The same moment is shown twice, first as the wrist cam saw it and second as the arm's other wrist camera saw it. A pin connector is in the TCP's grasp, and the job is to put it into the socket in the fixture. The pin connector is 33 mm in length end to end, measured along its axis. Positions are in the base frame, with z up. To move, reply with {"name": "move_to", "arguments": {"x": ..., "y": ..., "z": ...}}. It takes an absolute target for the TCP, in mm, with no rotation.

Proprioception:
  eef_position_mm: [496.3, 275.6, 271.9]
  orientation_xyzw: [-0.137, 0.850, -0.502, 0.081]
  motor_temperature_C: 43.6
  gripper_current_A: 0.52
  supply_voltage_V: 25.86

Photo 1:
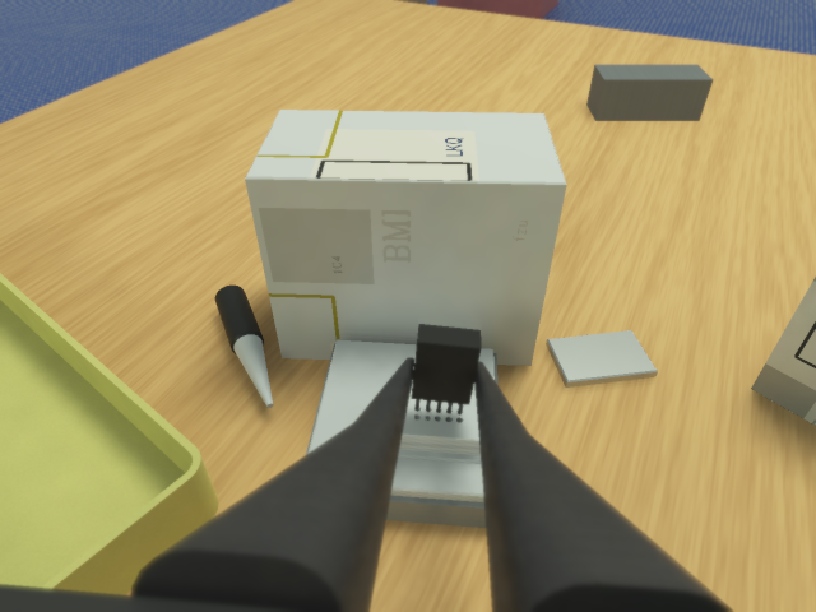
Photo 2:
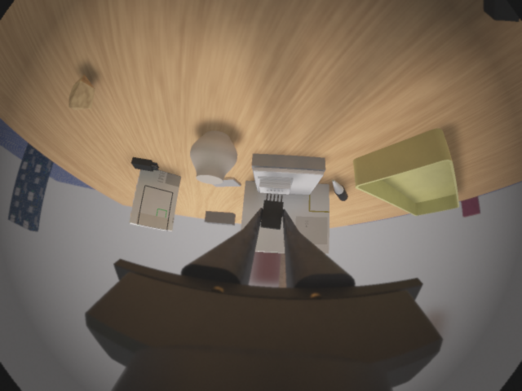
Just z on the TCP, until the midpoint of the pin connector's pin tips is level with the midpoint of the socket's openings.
{"name": "move_to", "arguments": {"x": 496.3, "y": 275.6, "z": 267.9}}
